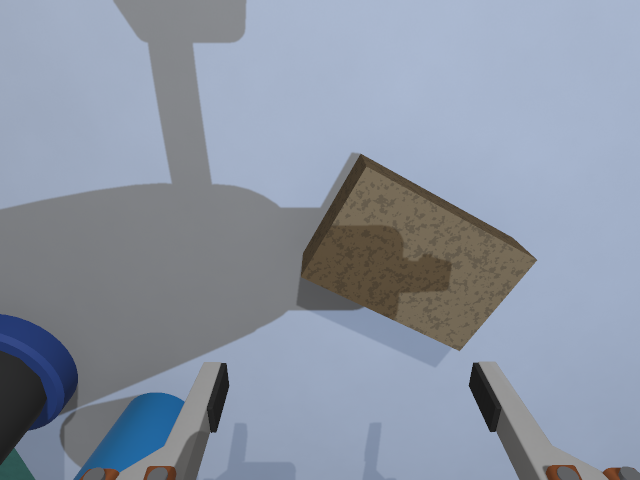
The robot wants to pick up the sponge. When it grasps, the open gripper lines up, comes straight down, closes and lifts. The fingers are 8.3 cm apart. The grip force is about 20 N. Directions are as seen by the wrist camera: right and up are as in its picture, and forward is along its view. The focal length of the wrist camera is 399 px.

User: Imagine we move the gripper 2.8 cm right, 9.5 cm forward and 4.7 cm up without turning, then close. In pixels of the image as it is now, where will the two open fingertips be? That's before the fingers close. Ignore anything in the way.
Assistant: (314, 238) and (457, 237)

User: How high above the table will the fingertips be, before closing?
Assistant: 1.1 cm

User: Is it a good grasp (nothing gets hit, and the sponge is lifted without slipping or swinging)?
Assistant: No

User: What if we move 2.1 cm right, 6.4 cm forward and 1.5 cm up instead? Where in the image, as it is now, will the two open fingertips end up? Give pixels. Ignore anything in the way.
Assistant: (299, 302) and (464, 302)

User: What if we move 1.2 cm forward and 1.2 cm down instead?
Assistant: (235, 395) and (458, 394)

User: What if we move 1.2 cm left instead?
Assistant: (193, 374) and (435, 373)

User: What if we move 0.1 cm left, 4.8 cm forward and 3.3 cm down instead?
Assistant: (250, 411) and (430, 411)
